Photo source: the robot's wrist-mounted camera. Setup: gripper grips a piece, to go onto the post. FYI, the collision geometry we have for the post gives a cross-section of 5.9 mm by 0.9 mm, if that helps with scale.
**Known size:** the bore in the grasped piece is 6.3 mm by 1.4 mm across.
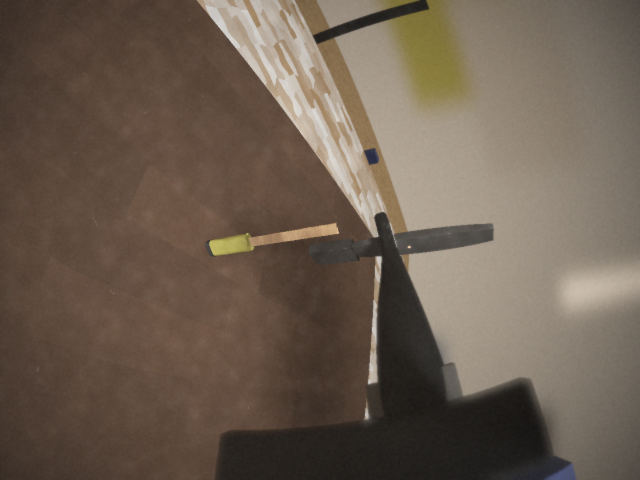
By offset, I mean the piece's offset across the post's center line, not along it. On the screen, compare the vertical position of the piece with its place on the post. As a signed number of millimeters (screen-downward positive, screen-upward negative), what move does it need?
-11.0 mm

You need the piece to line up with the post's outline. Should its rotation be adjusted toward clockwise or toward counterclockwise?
It should be adjusted toward clockwise.

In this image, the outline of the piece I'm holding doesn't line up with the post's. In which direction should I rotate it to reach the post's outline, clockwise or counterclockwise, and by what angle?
Clockwise, 32°.

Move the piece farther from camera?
Yes

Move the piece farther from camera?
Yes

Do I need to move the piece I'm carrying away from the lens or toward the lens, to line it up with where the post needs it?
I need to move it away from the lens.

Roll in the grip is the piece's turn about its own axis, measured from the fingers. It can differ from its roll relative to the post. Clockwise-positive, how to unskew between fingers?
+11°

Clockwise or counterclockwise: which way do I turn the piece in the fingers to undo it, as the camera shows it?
clockwise

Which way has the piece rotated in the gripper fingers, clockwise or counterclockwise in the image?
Counterclockwise
